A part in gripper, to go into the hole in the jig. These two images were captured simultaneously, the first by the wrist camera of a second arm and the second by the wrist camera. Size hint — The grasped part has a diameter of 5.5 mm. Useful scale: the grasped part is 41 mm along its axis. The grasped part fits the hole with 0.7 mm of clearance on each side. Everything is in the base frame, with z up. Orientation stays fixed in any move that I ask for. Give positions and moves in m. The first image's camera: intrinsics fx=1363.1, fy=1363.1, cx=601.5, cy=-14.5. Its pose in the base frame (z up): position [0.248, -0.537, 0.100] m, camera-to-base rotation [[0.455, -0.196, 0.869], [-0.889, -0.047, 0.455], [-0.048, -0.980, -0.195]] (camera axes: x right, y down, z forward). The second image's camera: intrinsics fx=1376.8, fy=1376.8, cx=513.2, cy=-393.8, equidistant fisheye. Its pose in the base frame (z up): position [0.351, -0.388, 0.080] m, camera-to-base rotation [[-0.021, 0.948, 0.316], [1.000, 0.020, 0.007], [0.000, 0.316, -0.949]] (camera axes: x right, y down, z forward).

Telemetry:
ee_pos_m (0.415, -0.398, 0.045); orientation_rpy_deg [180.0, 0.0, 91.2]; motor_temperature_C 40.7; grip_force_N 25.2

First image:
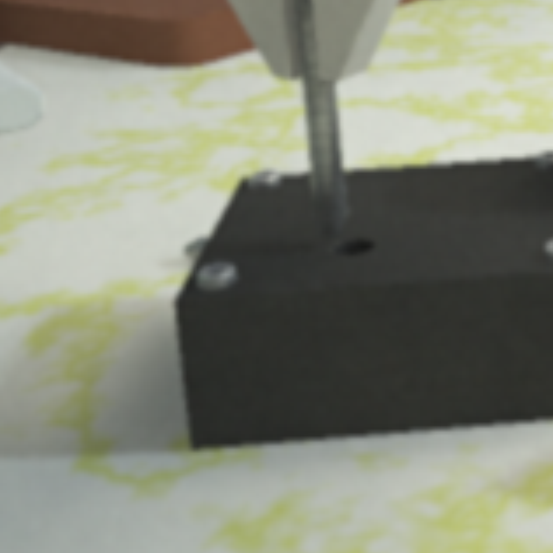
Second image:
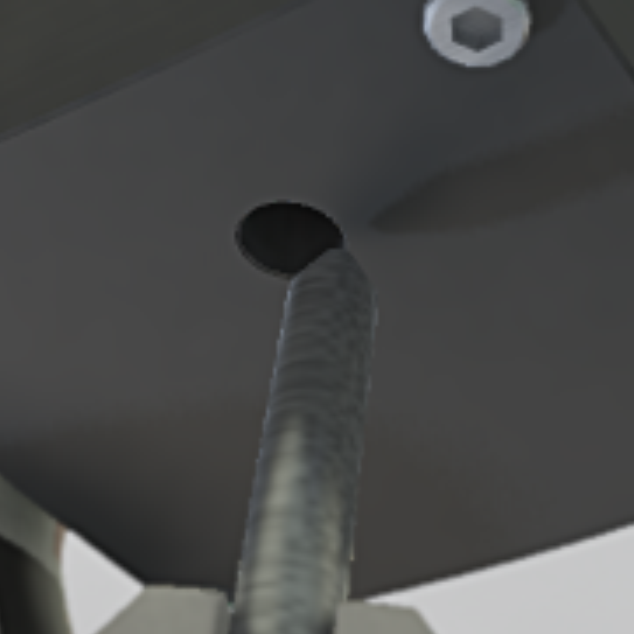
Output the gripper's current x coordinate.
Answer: 0.415 m
